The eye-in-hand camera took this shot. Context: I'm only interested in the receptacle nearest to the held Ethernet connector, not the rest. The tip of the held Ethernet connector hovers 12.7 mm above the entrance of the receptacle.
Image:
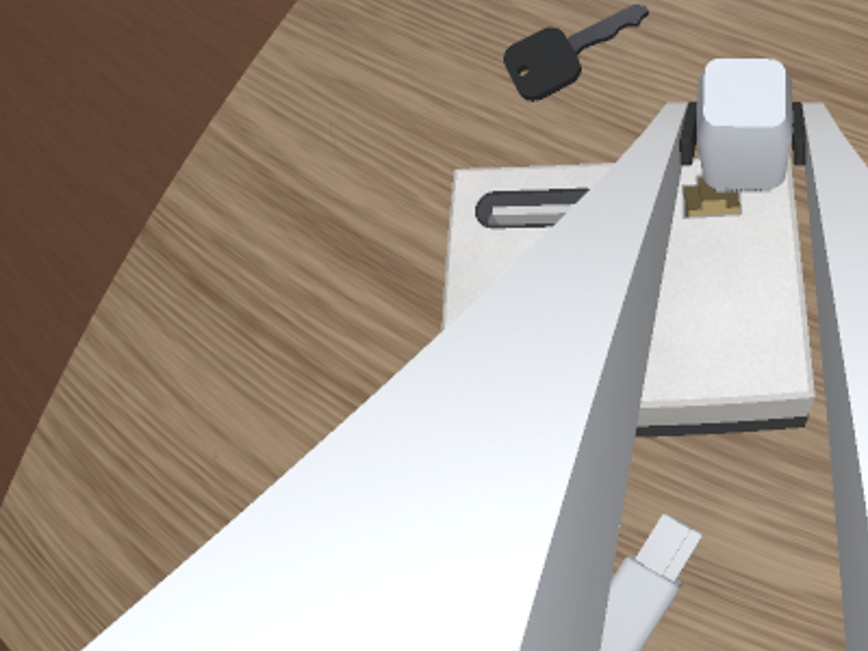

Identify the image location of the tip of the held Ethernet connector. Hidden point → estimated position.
(743, 177)
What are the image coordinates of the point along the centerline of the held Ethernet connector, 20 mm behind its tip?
(744, 144)
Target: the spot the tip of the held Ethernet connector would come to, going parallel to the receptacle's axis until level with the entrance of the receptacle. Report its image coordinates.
(745, 199)
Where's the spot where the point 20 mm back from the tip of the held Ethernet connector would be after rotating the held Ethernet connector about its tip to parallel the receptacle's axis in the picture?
(741, 135)
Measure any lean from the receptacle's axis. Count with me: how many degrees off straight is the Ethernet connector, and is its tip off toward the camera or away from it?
6 degrees, away from the camera.
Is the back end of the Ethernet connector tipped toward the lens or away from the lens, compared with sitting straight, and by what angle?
Toward the lens, 6°
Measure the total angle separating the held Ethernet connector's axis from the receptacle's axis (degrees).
6
